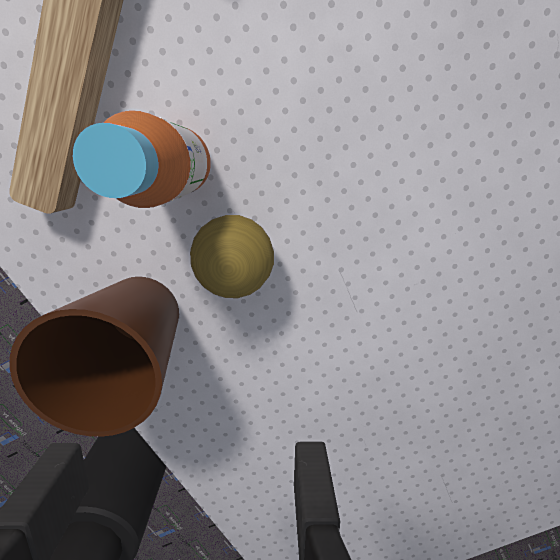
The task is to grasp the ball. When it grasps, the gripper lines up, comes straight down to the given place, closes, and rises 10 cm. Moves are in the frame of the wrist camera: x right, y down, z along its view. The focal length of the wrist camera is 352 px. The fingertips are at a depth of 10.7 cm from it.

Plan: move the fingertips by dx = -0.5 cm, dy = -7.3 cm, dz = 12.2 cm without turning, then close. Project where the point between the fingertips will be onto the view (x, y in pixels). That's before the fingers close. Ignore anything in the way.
(230, 254)

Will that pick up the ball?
Yes

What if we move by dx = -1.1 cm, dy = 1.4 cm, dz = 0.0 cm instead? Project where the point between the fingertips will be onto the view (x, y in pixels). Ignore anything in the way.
(154, 510)

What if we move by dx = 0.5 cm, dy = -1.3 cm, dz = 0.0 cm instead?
(206, 420)

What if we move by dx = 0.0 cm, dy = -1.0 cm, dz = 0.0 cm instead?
(191, 432)

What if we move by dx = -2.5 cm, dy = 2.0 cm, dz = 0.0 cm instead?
(107, 532)

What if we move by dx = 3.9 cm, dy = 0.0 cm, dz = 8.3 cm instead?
(302, 384)

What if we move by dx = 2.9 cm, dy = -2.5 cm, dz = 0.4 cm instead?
(284, 381)

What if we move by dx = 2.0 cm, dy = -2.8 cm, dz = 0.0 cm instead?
(255, 373)
